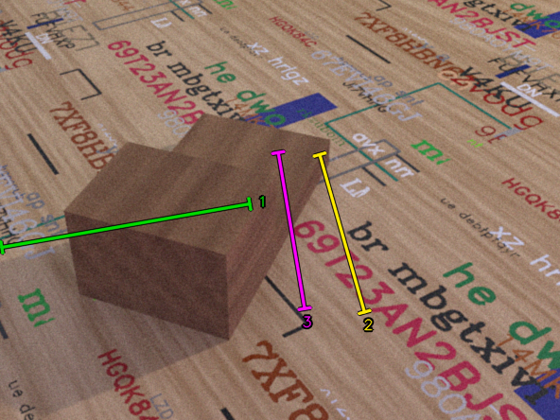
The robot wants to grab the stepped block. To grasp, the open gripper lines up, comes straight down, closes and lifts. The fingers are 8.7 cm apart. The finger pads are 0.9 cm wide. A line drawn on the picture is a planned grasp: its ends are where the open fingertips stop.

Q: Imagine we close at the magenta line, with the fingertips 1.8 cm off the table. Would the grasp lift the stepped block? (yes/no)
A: no
